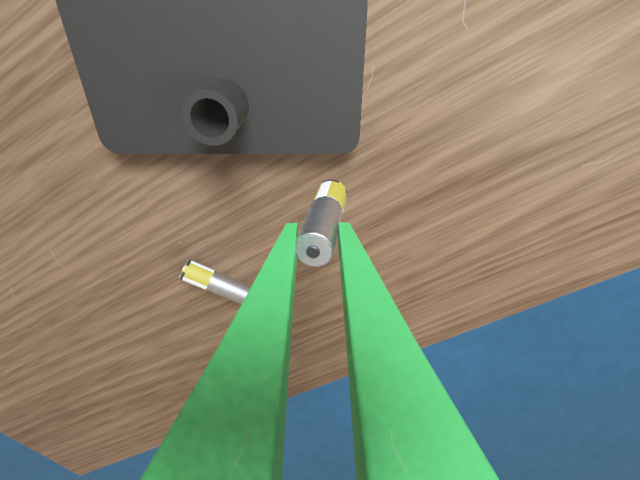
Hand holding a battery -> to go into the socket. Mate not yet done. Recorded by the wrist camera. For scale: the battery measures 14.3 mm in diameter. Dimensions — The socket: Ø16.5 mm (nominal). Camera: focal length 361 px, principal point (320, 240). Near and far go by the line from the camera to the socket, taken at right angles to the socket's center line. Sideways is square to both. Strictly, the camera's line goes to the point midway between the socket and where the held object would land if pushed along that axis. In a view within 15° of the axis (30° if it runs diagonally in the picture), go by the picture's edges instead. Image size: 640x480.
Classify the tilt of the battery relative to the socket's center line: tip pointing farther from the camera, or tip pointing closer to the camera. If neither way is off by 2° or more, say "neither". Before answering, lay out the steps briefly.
Tip at (332, 193)
50 mm back along its center line: (313, 250)
If it were straight, that would be at (337, 251)
The difference has a component of 7.3 px farther from the camera
At about 2.43 px/mm, that's 7.3 / 2.43 = 3.0 mm
Its rear end leans asin(3.0 / 50) = 3° that way, so its tip points closer to the camera
Answer: closer
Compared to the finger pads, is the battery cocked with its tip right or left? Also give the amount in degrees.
right, 10°
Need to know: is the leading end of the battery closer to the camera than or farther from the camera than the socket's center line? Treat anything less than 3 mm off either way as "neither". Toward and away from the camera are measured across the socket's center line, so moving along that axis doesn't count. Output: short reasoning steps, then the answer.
Tip at (332, 193), socket at (209, 118)
Gap along the axis ≈ 3.0 mm
Pushed straight in, it lands at (331, 190)
Its miss has a component of 28.3 px farther from the camera
Scale that way ≈ 2.11 px/mm
Offset = 28.3 / 2.11 = 13.4 mm
Answer: farther
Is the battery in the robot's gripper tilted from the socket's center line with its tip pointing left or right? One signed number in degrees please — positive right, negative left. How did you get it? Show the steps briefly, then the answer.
Tip at (332, 193)
50 mm back along its center line: (313, 250)
If it were straight, that would be at (337, 251)
The difference has a component of 21.7 px left
At about 2.76 px/mm, that's 21.7 / 2.76 = 7.9 mm
Its rear end leans asin(7.9 / 50) = 9° that way, so its tip points right
Answer: 9
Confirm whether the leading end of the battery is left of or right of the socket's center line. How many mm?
right, 61.4 mm
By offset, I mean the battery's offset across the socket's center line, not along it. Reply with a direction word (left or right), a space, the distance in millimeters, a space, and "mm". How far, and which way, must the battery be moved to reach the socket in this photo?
left 61.4 mm
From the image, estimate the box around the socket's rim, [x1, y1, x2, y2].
[190, 98, 229, 137]
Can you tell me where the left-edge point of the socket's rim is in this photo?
(190, 111)
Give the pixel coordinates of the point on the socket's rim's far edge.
(206, 136)
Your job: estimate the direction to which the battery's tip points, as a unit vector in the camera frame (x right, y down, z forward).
[0.16, -0.52, 0.84]
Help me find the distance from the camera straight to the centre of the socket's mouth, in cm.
17.0 cm
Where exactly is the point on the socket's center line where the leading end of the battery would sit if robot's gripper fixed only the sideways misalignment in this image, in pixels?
(207, 120)
